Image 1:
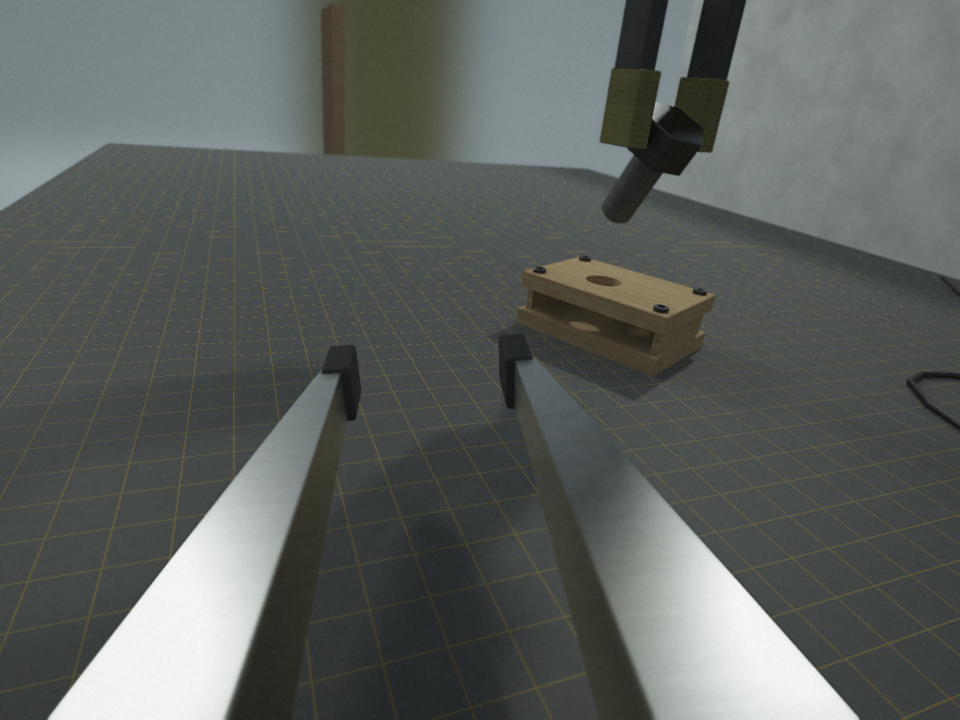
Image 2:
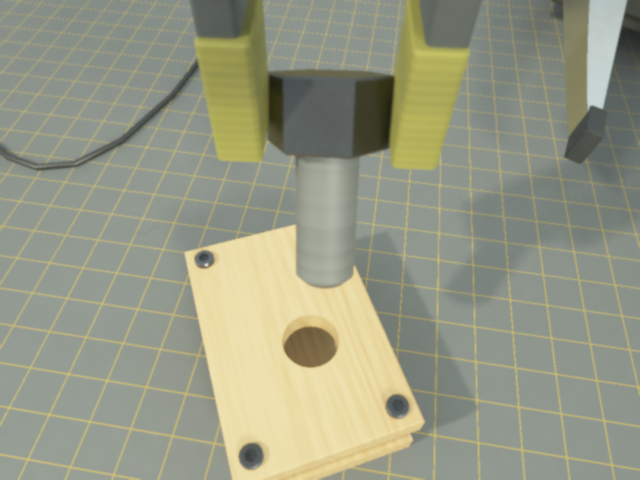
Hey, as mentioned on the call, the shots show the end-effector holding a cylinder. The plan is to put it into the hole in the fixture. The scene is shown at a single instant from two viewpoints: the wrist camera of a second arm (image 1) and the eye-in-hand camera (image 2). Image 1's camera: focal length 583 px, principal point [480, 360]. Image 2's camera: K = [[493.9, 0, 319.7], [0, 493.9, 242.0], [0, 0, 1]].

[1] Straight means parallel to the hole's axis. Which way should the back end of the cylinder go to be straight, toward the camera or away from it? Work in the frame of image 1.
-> Away from the camera, by 24°.

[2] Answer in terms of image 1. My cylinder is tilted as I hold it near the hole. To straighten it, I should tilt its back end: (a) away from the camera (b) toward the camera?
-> a

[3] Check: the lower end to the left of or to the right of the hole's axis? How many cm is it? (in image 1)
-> left, 0.1 cm
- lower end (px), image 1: [613, 215]
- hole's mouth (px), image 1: [603, 280]
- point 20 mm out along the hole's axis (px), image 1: [611, 237]
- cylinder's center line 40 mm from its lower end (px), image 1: [667, 136]
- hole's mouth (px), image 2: [310, 340]
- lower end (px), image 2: [324, 279]
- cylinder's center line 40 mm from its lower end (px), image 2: [328, 104]
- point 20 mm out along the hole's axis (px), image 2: [311, 306]
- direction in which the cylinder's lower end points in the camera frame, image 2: [-0.02, 0.92, 0.38]
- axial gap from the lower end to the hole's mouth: 3.0 cm
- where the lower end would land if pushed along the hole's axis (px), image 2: [321, 335]
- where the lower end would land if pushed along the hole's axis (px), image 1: [600, 282]
